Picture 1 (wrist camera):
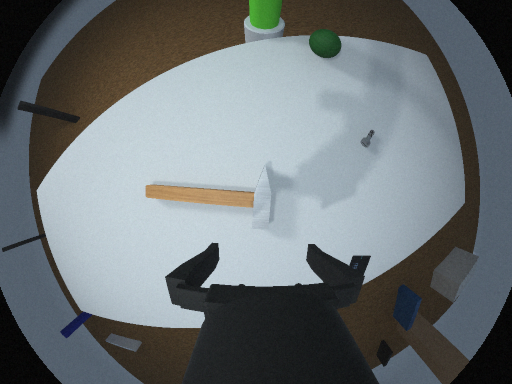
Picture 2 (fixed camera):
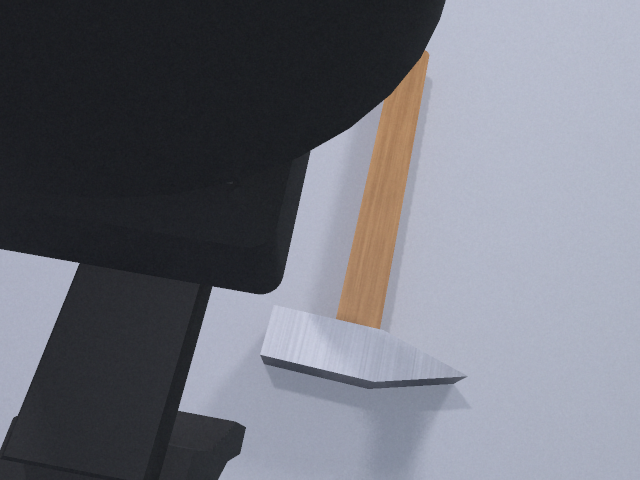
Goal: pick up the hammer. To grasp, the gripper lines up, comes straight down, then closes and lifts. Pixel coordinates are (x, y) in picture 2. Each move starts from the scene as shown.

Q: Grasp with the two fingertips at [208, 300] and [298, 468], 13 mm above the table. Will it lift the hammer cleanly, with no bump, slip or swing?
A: No

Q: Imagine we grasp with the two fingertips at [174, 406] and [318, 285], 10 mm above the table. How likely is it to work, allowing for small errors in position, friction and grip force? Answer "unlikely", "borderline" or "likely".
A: unlikely

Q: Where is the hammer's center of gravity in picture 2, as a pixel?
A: [350, 329]

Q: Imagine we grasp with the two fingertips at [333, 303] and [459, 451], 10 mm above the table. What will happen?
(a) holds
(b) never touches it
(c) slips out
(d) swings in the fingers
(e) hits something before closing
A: e
